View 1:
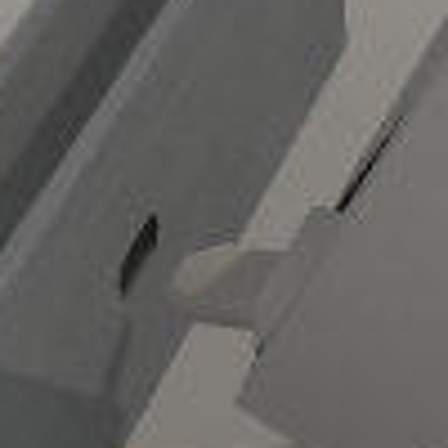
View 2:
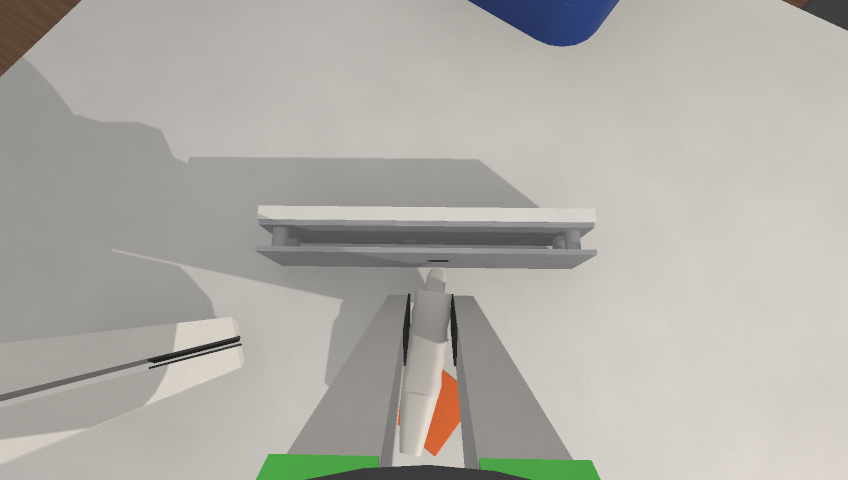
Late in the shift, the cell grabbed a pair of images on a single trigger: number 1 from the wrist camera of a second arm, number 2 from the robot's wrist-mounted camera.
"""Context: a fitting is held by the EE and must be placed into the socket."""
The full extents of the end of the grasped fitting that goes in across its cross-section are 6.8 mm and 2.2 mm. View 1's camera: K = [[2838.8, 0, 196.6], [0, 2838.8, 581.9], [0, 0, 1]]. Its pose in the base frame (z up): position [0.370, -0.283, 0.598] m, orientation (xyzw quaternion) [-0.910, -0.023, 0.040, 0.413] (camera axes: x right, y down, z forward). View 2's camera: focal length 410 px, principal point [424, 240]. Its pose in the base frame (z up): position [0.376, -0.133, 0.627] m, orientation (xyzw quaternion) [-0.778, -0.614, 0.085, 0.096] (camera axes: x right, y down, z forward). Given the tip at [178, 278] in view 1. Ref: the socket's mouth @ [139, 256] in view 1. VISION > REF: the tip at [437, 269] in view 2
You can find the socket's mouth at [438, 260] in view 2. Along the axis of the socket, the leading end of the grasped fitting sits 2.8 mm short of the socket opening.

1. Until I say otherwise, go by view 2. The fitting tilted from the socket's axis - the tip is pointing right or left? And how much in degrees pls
8 deg right
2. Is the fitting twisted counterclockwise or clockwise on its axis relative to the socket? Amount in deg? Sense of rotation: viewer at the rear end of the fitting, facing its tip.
10 deg counterclockwise
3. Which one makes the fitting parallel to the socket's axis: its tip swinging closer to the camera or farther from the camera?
Closer
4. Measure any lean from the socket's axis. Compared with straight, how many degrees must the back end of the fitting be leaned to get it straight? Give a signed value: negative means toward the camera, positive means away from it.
+7°
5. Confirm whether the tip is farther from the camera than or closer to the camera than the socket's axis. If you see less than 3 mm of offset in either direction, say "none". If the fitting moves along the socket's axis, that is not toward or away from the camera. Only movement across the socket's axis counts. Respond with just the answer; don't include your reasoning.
none
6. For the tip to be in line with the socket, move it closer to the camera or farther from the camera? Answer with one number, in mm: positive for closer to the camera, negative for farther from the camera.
1
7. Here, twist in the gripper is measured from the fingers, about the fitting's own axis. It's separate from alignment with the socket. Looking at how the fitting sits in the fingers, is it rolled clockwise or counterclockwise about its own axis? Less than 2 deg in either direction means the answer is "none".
Counterclockwise
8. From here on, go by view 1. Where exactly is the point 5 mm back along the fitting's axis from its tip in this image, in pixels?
[244, 287]
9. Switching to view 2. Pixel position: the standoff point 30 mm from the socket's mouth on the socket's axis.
[437, 350]
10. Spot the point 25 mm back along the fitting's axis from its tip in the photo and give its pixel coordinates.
[426, 342]
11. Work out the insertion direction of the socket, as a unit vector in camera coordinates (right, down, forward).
[0.01, -0.97, 0.25]
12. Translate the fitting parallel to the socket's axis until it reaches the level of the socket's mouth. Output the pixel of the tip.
[437, 261]
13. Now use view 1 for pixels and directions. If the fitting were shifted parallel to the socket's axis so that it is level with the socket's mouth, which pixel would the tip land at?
[140, 273]
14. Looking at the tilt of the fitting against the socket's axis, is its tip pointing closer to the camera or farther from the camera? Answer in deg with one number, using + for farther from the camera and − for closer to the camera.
10
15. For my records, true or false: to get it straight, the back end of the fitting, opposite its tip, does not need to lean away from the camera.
False
